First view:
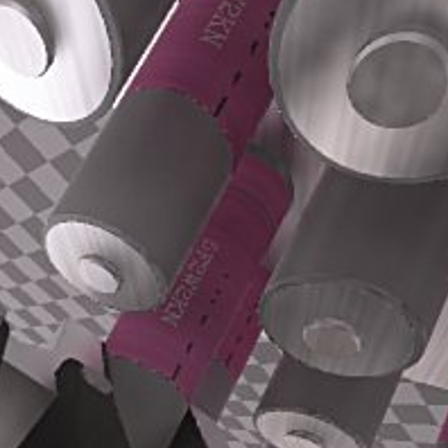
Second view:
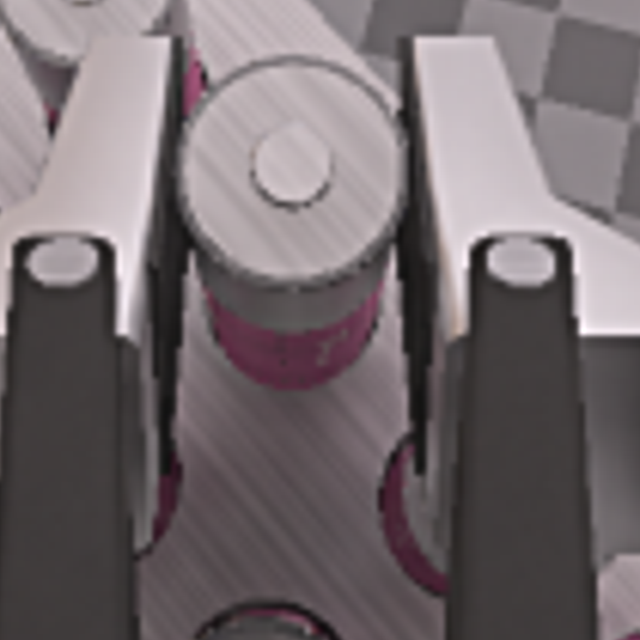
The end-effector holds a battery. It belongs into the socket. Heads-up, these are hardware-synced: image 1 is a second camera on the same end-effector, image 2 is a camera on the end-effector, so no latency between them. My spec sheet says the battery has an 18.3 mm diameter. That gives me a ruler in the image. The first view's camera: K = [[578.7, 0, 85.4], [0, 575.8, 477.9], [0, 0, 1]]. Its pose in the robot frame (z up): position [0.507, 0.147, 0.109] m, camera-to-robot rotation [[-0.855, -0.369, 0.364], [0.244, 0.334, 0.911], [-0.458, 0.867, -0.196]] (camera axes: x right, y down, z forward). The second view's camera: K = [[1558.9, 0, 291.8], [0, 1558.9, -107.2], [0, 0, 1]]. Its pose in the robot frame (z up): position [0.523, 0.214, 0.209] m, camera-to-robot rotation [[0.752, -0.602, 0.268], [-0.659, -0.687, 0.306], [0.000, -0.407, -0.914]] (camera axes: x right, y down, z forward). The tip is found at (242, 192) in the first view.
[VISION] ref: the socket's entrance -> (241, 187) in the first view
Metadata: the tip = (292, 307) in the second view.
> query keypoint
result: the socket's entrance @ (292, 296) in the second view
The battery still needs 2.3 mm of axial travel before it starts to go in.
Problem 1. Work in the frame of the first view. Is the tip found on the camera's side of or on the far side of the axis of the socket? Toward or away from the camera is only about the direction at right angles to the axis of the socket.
camera's side
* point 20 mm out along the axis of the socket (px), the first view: (198, 269)
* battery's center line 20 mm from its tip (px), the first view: (198, 276)
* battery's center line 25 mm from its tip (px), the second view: (292, 266)
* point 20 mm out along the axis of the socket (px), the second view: (292, 263)
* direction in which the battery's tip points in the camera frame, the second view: [0.00, 0.41, 0.91]
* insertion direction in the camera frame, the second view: [0.00, 0.41, 0.91]
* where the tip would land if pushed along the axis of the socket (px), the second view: (292, 311)
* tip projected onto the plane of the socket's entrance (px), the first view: (247, 183)
